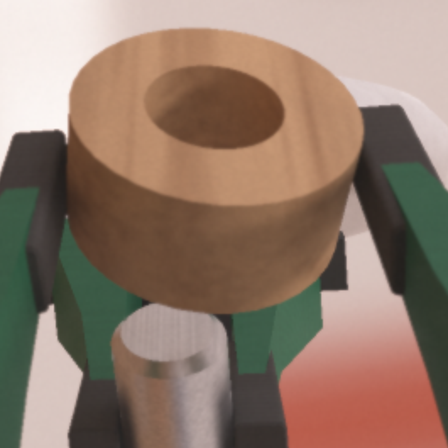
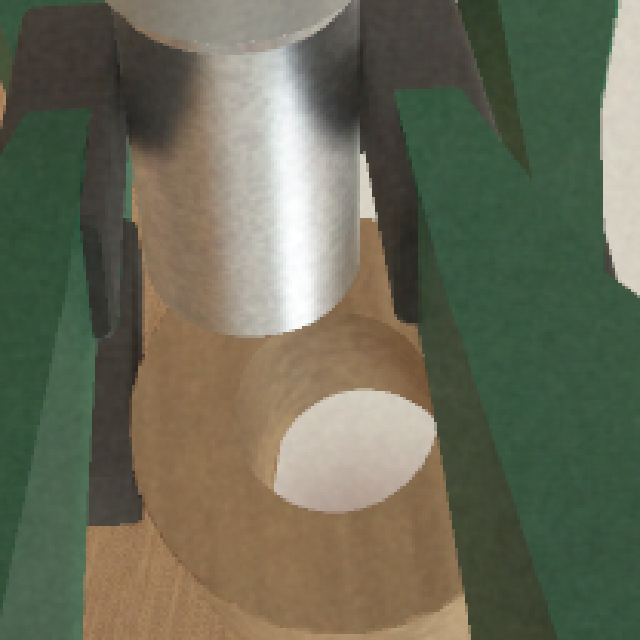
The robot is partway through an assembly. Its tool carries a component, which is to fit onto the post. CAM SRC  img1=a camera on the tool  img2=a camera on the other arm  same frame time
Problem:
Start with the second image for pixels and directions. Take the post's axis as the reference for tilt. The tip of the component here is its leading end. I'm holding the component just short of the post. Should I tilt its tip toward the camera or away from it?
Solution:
Away from the camera.
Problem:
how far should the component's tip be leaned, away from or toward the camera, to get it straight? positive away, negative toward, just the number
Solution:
+13.1°
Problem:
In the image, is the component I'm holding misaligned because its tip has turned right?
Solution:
No
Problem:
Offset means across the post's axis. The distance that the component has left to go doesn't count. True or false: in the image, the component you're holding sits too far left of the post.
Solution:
False
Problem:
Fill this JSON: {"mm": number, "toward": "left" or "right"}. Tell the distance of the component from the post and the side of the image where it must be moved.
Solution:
{"mm": 7.5, "toward": "left"}
